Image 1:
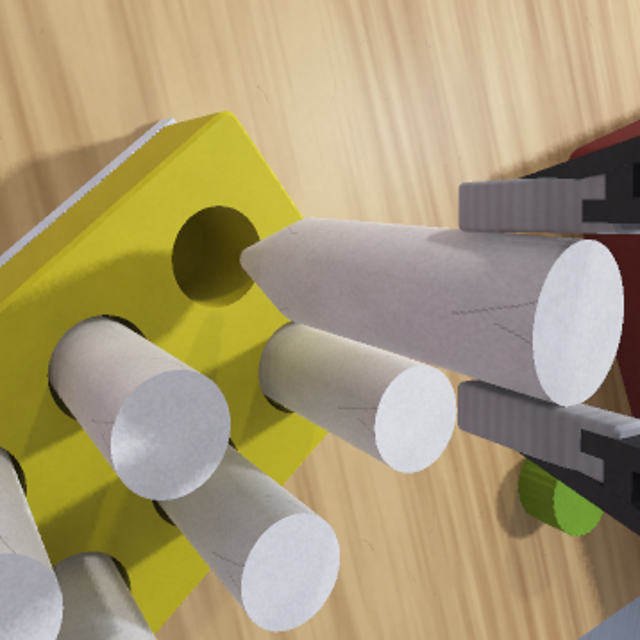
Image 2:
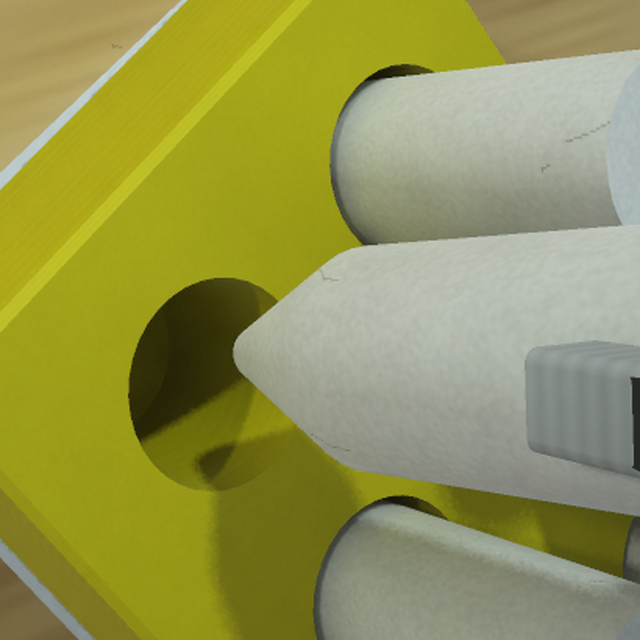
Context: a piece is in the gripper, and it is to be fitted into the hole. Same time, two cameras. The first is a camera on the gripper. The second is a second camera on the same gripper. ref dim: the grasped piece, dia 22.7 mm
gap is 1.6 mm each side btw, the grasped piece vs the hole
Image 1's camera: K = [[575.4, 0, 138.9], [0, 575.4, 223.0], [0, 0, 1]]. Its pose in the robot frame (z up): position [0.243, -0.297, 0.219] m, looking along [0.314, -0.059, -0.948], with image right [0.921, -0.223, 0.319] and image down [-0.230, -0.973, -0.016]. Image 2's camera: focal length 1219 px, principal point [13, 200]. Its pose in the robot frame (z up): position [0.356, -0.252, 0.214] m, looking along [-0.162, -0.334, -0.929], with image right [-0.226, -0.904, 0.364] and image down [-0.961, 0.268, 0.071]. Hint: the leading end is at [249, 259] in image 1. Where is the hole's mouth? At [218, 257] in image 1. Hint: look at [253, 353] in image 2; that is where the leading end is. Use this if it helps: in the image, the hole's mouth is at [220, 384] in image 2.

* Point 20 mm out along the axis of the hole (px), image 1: [263, 266]
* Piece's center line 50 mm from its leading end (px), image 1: [437, 295]
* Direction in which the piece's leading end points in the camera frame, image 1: [-0.46, -0.07, 0.89]
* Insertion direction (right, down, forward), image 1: [-0.37, -0.05, 0.93]
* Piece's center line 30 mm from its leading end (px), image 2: [449, 361]
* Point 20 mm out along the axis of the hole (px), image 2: [330, 412]
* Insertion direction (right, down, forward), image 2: [-0.42, -0.01, 0.91]
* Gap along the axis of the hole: 7.0 mm
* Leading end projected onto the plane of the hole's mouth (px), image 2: [218, 345]
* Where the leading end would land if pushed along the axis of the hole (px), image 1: [234, 256]
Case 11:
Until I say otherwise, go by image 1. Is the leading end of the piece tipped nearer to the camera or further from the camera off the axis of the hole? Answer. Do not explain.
Nearer
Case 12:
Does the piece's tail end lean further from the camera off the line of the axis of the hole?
Yes
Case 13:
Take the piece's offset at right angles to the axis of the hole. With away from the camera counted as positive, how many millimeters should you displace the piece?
-4.6 mm
